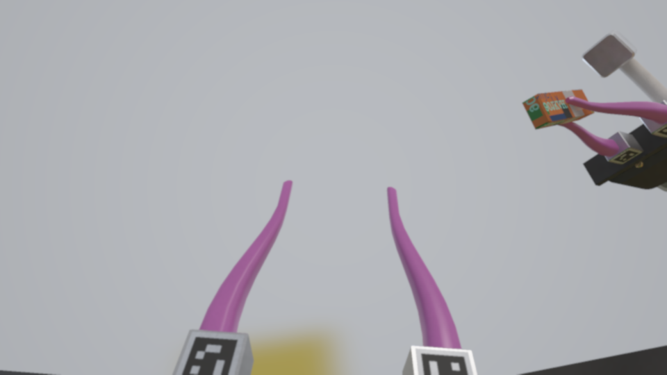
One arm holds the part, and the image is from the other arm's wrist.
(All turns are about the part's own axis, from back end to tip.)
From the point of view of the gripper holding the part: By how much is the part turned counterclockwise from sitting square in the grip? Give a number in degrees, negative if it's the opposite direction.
14
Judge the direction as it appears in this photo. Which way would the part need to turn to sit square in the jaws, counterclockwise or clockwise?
Counterclockwise
